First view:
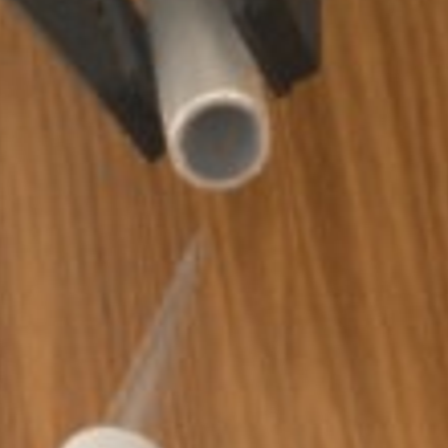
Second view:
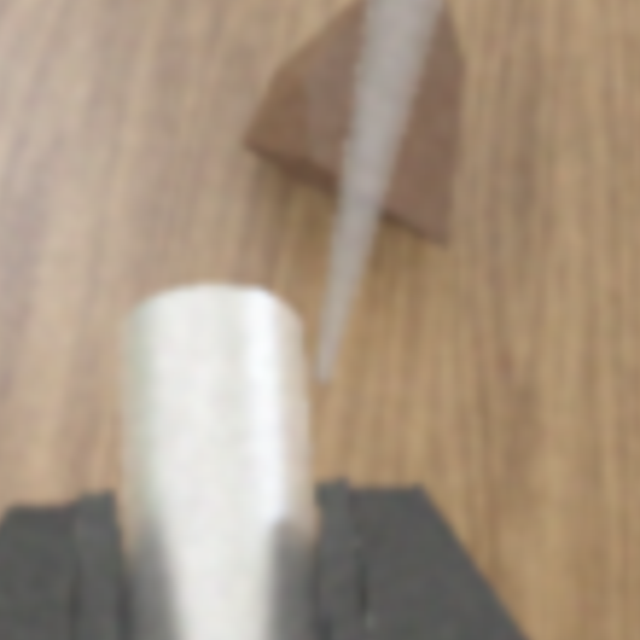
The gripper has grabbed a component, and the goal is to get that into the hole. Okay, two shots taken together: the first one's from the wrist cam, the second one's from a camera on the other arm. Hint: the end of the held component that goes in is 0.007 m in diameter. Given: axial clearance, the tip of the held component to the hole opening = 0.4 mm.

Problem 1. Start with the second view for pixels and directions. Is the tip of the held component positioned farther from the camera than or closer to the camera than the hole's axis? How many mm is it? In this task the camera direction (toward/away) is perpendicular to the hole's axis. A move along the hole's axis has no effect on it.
farther, 10 mm
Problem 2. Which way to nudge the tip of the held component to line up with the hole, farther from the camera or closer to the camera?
closer
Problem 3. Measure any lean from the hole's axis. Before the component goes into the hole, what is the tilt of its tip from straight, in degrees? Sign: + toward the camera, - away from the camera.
-7°
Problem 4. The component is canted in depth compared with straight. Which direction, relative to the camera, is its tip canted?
Away from the camera
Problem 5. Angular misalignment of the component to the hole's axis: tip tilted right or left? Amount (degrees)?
left, 15°
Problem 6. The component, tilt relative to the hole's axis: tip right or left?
left
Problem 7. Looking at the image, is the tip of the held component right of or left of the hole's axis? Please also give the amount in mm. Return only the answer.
right, 7 mm
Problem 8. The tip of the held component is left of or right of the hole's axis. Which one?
right
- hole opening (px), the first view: (221, 143)
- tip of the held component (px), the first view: (201, 237)
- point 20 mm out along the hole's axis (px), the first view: (242, 235)
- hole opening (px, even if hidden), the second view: (210, 328)
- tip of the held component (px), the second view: (320, 382)
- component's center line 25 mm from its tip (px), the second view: (388, 71)
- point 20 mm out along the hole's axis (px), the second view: (197, 75)
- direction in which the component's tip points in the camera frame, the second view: [-0.20, 0.96, -0.21]
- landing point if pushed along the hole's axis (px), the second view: (320, 387)
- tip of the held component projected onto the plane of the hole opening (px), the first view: (201, 235)
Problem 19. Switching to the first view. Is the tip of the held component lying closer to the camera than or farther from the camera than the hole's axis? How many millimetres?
farther, 11 mm
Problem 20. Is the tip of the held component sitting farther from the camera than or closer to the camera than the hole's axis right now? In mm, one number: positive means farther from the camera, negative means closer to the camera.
11
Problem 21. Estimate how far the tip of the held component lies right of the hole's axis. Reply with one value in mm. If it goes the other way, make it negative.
-5
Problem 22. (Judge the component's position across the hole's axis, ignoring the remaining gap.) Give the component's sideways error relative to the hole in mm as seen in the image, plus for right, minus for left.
-5 mm
